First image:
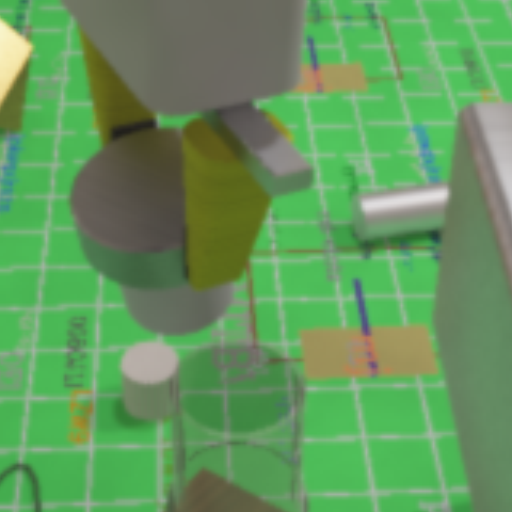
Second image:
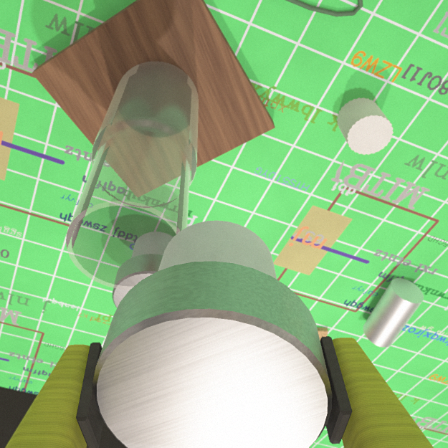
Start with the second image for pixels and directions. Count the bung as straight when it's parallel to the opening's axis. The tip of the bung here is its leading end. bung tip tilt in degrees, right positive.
4
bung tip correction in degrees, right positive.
-4
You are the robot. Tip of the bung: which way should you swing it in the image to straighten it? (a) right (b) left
b
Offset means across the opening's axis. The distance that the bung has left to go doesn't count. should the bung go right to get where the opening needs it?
no
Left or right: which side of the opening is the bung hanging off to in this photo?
right
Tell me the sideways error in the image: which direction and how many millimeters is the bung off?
Right, 26.7 mm
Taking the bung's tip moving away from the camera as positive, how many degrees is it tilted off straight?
8°
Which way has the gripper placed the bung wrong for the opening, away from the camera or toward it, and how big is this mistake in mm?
Toward the camera, 7.7 mm.
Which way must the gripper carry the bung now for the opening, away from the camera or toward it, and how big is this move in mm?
Away from the camera, 7.7 mm.
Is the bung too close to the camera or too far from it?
Too close
